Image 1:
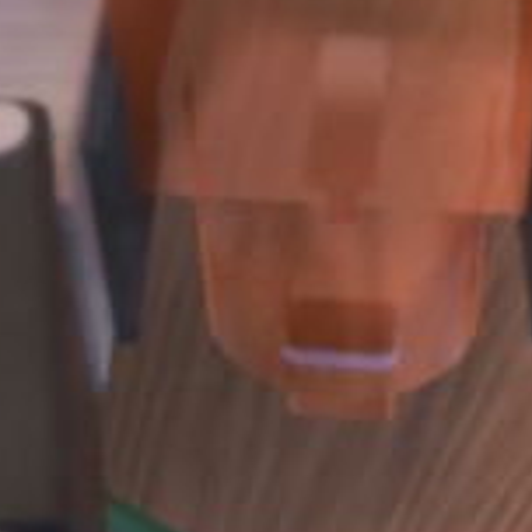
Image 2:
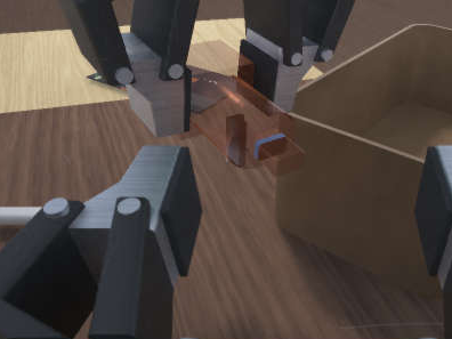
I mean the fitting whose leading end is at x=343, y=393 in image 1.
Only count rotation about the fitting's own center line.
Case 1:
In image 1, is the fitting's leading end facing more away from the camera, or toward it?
away

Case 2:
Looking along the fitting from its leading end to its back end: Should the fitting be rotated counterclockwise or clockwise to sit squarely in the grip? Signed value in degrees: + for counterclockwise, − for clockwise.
-5
